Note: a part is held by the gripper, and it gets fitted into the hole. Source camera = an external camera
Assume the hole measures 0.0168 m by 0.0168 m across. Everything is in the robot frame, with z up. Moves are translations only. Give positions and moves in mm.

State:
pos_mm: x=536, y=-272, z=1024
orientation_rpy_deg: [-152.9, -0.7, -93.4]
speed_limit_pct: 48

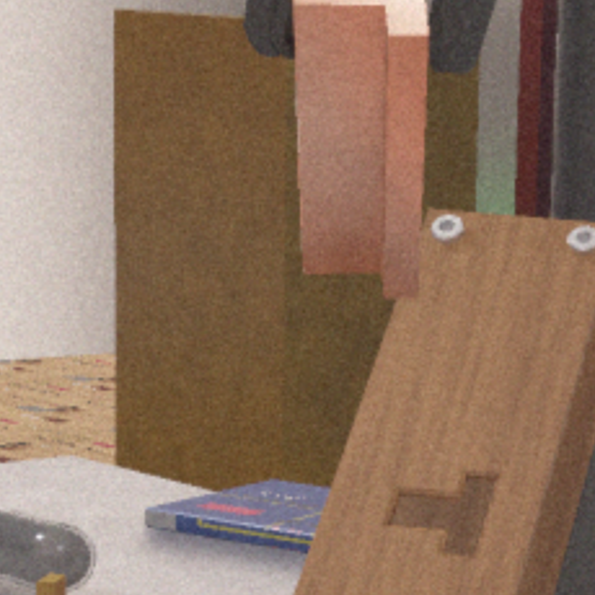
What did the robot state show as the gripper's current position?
x=536, y=-272, z=1024

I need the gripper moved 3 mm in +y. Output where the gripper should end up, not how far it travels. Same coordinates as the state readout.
x=536, y=-269, z=1024

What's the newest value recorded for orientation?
[-152.9, -0.7, -93.4]
